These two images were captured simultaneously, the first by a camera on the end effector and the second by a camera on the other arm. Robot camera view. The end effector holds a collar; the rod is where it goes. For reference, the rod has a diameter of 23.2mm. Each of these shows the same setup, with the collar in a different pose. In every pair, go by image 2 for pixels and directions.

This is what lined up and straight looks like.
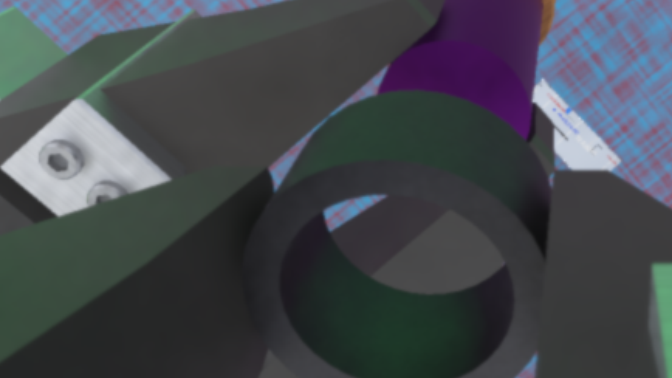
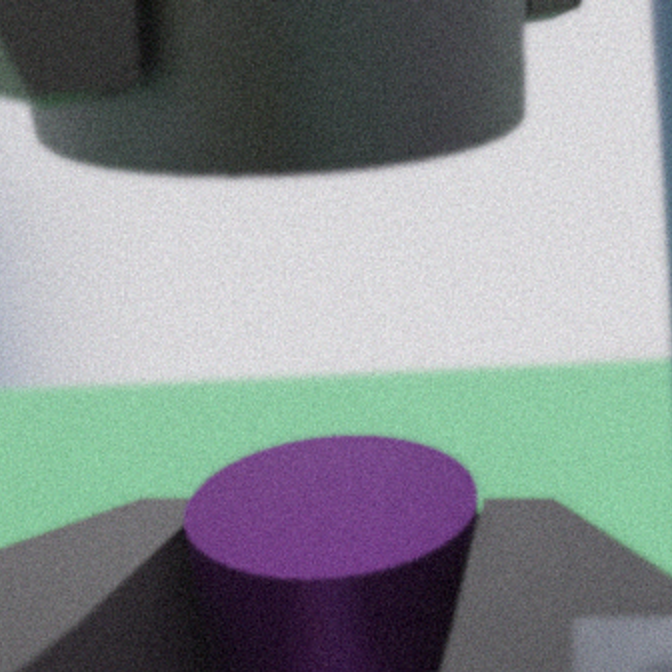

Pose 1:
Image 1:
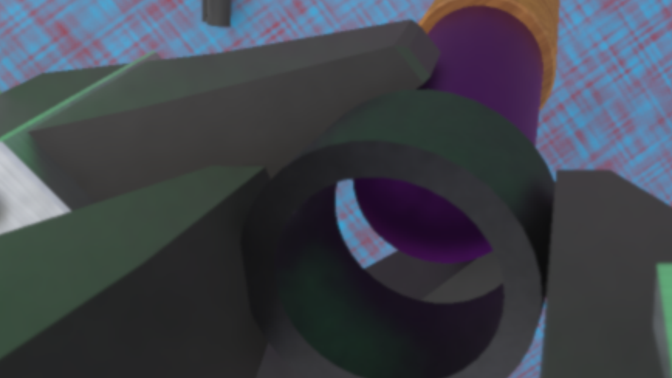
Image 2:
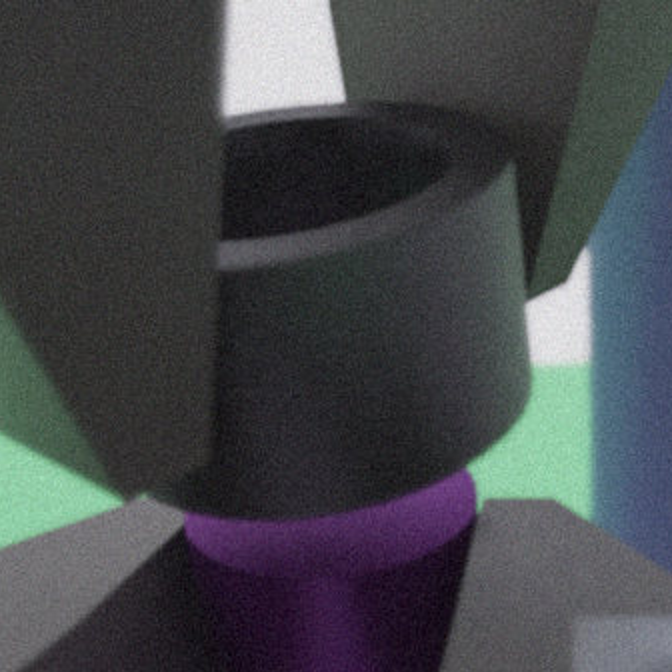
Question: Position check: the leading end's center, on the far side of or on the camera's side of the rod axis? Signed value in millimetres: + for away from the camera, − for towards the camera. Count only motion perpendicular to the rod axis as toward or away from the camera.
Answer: -0.4
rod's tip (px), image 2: [333, 498]
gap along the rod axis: 8.6 mm

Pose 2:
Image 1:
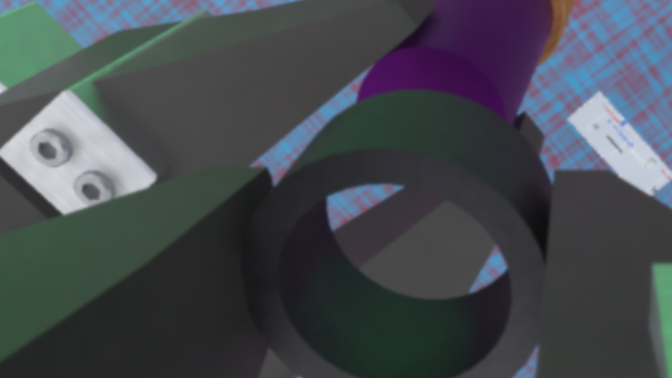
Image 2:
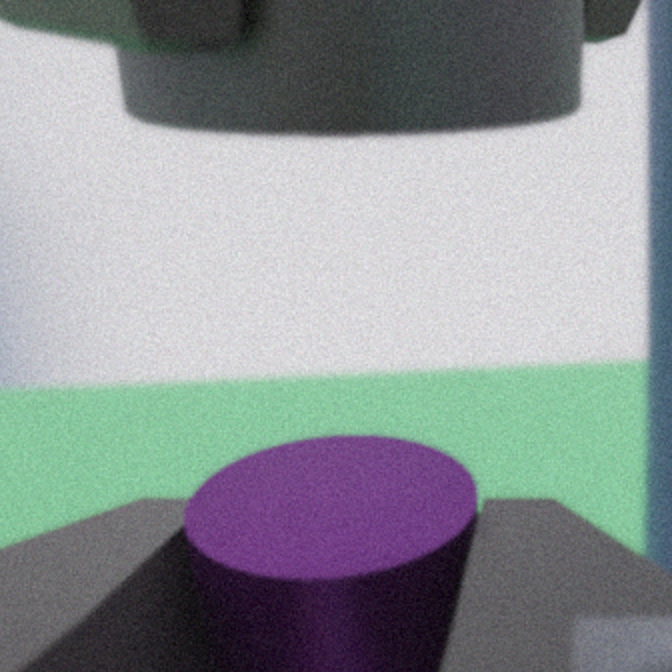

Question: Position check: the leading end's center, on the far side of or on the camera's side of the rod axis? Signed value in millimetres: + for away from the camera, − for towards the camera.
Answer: 4.8
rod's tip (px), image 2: [333, 498]
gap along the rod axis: 28.7 mm

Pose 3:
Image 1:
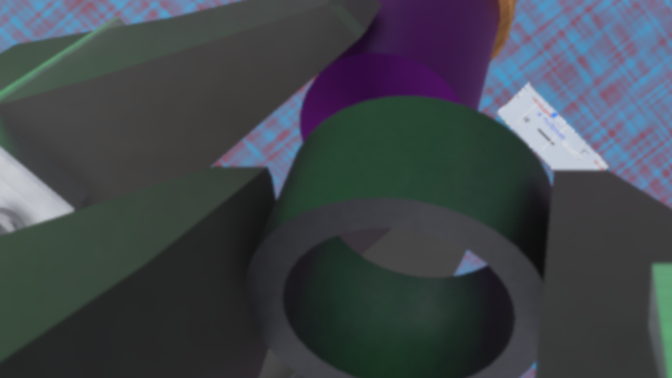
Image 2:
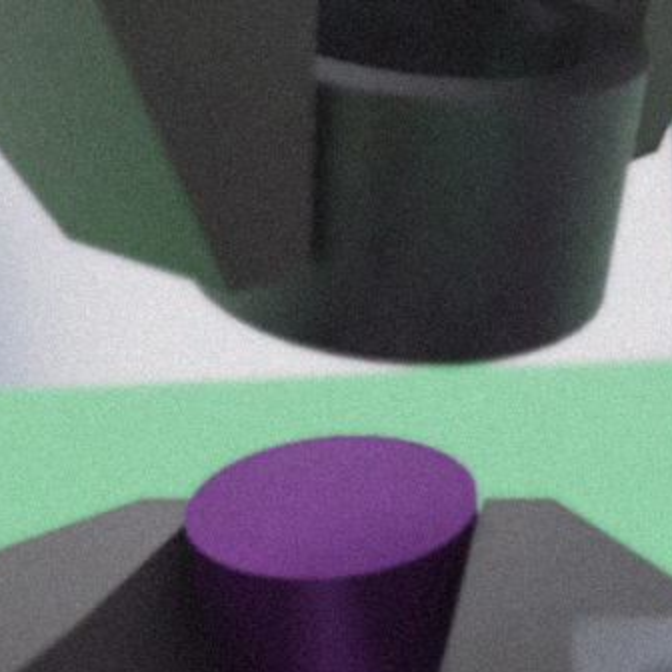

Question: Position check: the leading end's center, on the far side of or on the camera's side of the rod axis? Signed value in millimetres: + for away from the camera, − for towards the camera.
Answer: 4.2
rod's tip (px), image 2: [333, 498]
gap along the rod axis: 17.5 mm

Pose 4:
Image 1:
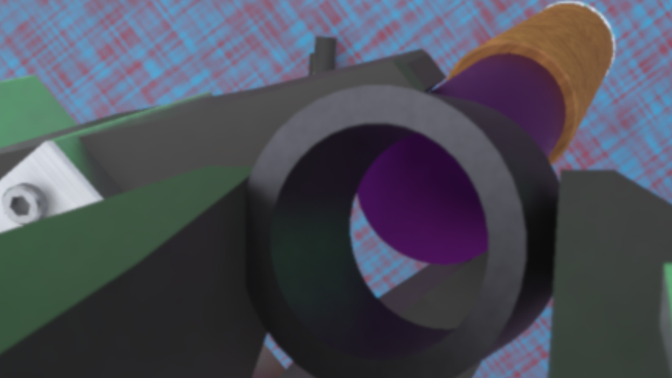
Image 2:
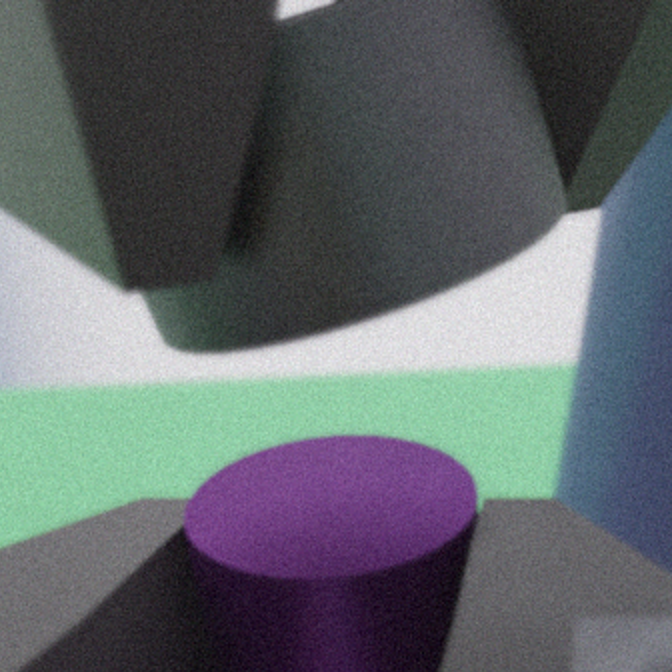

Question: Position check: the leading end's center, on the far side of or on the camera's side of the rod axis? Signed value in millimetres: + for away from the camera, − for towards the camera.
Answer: 3.6
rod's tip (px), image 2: [333, 498]
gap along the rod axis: 17.4 mm
